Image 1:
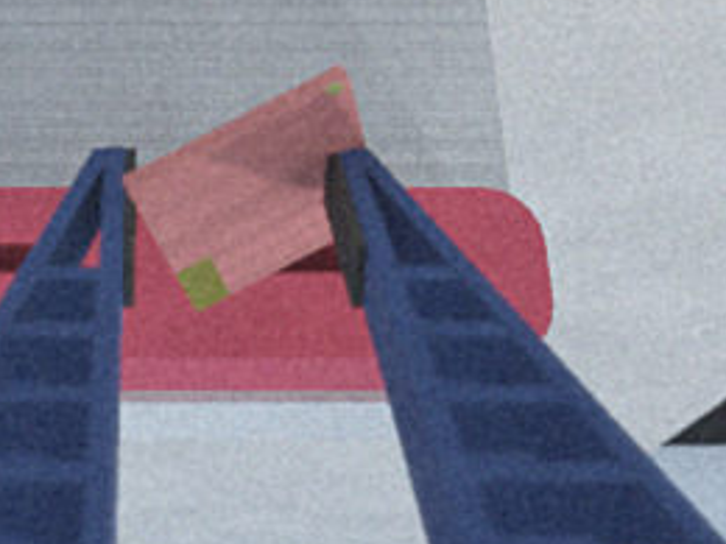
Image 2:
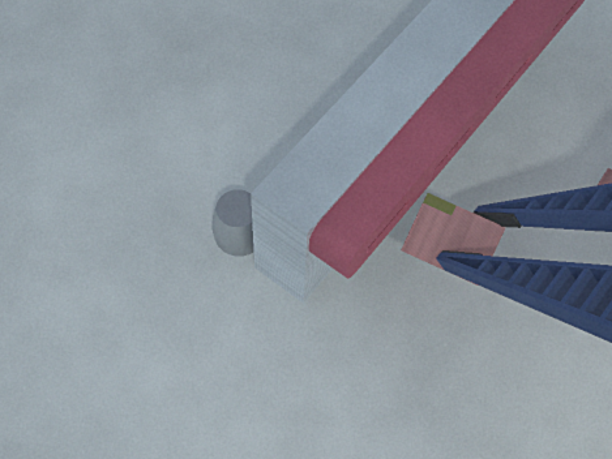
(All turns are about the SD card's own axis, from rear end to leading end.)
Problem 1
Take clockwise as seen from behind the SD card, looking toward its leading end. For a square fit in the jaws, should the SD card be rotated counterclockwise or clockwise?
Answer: Clockwise
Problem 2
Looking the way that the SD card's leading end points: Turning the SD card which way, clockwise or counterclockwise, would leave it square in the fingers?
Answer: Clockwise
